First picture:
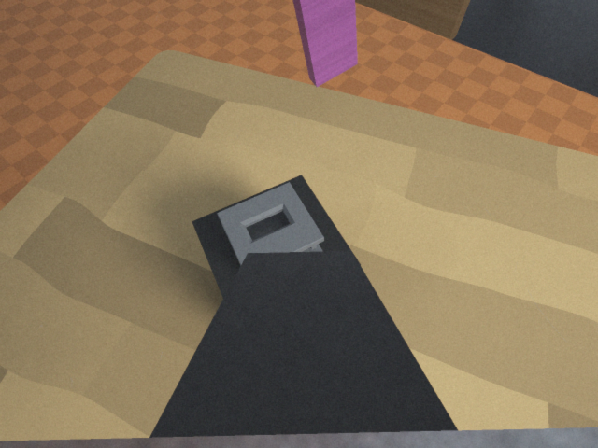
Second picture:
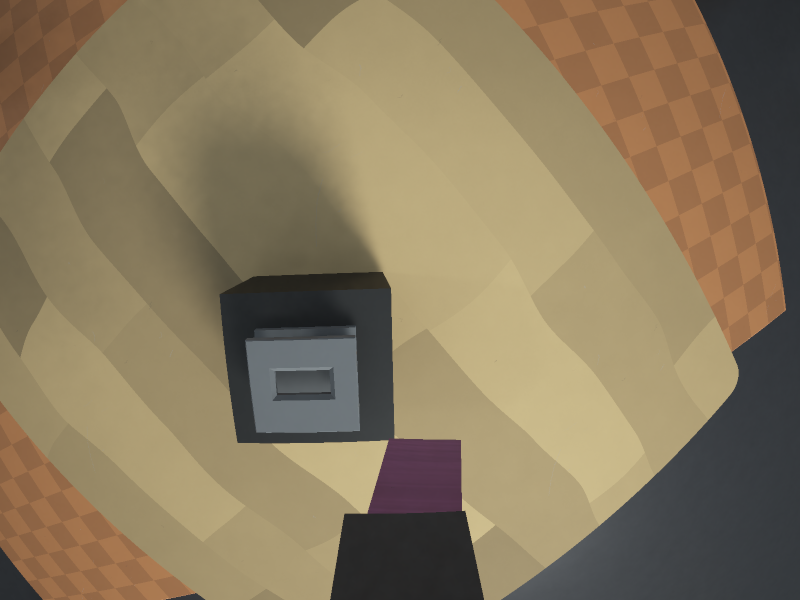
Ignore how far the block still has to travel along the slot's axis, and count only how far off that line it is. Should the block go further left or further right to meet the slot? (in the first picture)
left
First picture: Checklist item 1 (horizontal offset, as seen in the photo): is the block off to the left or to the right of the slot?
Right
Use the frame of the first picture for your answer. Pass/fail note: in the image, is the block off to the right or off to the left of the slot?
Off to the right
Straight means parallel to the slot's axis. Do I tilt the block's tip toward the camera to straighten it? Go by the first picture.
Yes.
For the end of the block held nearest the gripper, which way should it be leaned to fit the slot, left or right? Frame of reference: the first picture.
right
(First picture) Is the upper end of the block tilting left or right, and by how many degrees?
Left, 10 degrees
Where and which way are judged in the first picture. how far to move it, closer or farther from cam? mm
closer, 22.2 mm
